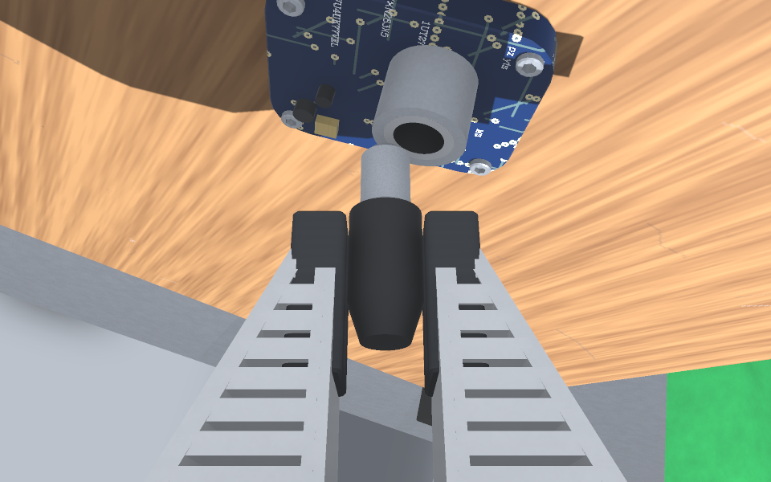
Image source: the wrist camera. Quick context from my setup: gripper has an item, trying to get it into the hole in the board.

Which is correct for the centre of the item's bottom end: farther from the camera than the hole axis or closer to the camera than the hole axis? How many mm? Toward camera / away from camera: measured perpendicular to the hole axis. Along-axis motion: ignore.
Farther, 4.0 mm

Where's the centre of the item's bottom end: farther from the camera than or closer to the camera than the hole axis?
Farther

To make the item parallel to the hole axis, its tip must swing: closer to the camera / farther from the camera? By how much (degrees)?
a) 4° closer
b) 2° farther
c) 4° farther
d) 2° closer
d

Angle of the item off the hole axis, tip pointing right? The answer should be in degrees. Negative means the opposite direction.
-12

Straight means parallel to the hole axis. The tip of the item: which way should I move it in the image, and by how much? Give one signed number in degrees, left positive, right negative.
-12°

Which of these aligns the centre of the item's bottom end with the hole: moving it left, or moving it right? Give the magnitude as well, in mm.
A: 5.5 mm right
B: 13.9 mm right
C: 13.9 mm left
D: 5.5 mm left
A

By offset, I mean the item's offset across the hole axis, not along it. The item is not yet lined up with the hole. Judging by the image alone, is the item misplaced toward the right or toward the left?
Toward the left

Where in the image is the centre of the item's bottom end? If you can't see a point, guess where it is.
[385, 152]

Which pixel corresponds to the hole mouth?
[418, 138]

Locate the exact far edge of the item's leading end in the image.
[383, 162]

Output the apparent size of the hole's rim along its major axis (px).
52 px

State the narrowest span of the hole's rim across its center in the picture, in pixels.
30 px

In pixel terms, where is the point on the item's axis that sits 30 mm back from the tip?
[385, 296]

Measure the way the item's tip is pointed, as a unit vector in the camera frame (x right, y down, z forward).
[0.00, -0.89, 0.45]

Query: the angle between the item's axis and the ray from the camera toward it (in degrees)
55°

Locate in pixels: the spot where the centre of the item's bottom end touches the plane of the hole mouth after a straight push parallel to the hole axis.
[387, 143]

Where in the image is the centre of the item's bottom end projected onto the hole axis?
[416, 148]
